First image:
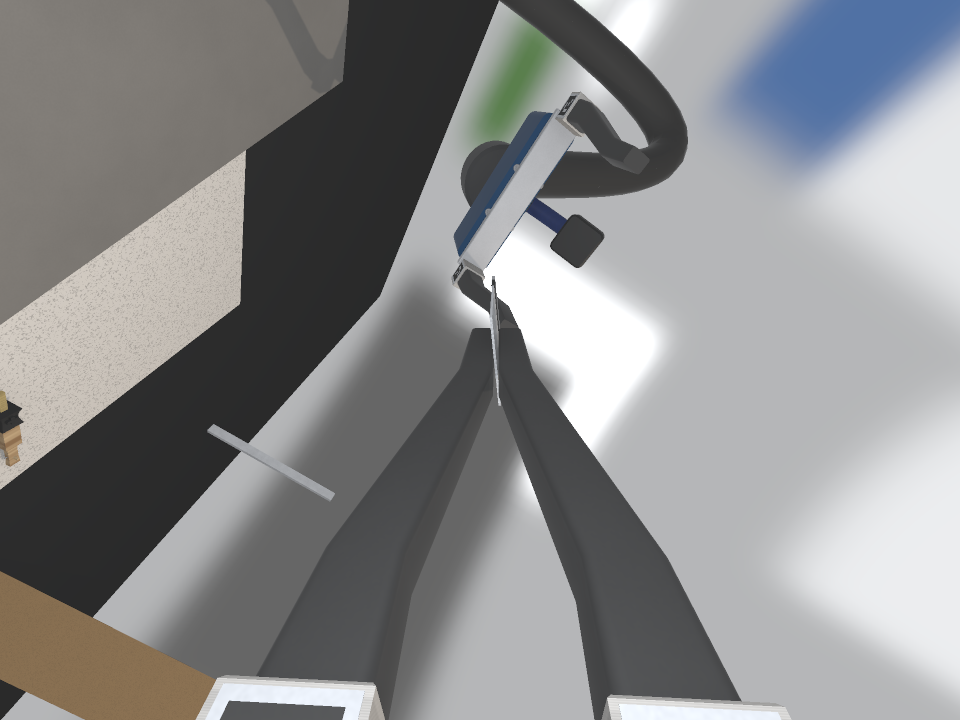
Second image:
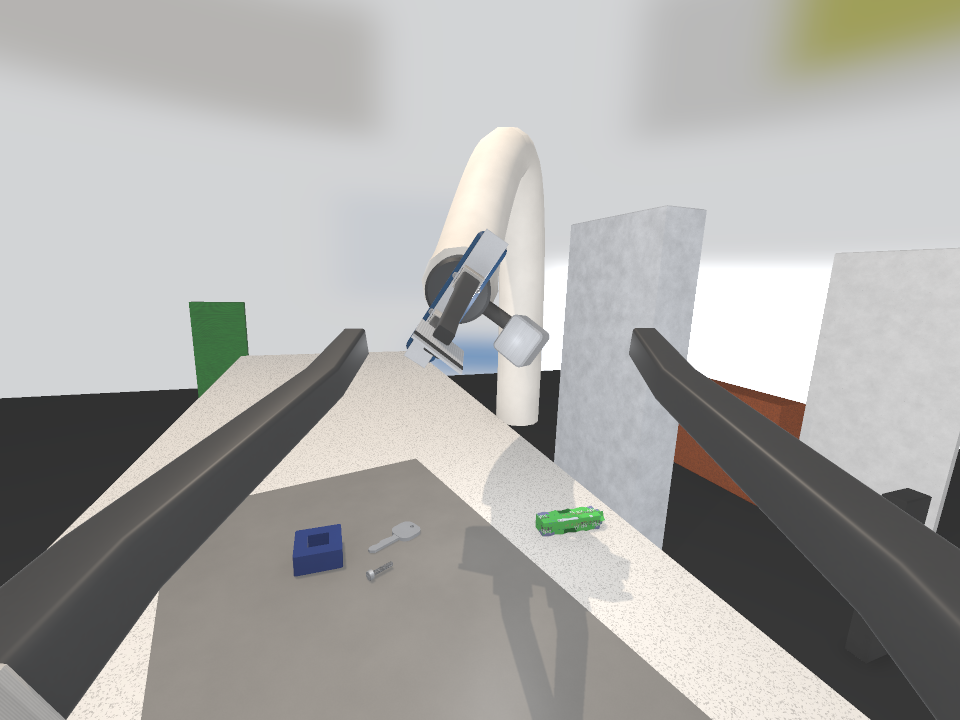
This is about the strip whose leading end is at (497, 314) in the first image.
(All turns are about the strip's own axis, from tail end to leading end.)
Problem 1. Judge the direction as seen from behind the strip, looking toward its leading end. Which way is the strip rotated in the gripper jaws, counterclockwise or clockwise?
counterclockwise
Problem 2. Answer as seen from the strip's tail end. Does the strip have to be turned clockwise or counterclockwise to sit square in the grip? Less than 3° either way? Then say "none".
clockwise
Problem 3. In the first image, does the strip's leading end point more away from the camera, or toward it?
away
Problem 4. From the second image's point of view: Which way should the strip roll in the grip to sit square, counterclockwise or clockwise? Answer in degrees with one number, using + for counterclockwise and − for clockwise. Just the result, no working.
5
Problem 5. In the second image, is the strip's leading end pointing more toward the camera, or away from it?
toward
